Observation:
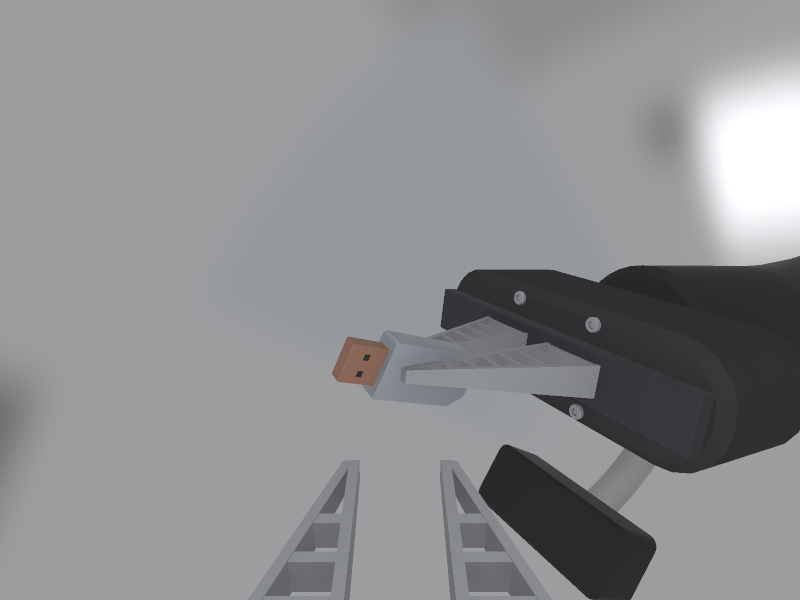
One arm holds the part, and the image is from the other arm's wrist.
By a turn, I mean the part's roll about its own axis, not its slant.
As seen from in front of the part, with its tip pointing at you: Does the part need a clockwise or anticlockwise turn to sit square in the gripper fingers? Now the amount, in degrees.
Anticlockwise, 10 deg
